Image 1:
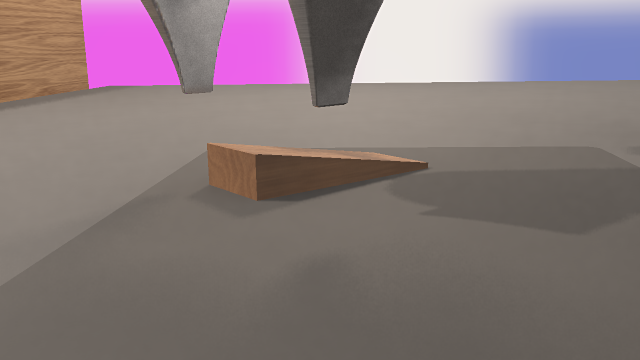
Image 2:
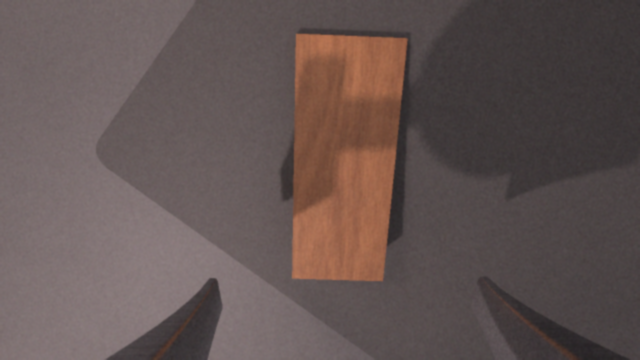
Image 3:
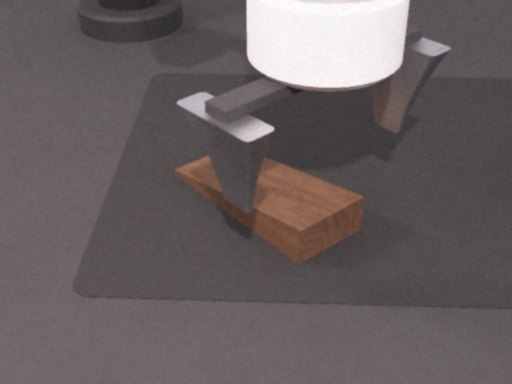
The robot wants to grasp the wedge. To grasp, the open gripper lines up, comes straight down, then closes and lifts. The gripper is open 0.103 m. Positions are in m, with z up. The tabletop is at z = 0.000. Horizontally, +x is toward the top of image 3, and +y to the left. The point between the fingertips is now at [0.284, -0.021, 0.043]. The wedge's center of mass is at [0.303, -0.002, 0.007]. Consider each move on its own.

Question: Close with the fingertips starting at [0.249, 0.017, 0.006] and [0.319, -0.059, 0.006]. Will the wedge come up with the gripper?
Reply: Yes.

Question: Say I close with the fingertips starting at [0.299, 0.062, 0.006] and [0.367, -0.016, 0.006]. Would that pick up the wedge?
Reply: Yes.

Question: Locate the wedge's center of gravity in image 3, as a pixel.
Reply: [278, 200]

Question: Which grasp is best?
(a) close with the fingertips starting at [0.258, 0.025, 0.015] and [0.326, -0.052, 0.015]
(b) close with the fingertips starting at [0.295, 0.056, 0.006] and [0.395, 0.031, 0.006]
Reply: (a)

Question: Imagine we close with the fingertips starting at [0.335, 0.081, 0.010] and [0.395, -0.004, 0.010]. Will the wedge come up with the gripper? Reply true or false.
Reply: false

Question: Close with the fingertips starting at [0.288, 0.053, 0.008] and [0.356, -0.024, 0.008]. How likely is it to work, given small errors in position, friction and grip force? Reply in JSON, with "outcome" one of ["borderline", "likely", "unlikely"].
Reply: {"outcome": "borderline"}

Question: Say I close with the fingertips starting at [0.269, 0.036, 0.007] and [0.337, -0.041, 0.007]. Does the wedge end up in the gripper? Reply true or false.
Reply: true
